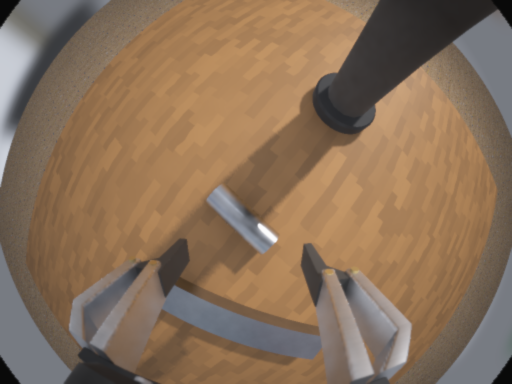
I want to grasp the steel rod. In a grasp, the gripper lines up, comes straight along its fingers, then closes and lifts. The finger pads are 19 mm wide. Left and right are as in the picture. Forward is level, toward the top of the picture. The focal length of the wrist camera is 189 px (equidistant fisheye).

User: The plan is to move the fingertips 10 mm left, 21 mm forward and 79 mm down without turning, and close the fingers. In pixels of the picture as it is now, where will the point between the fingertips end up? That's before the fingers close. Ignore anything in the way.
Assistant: [240, 217]

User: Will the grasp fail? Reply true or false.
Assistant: false

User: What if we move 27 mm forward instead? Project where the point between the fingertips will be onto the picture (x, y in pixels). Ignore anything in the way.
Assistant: [243, 216]

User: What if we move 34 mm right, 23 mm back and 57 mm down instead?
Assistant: [282, 261]

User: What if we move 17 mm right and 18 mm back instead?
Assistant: [268, 277]

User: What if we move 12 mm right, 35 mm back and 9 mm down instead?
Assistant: [260, 293]
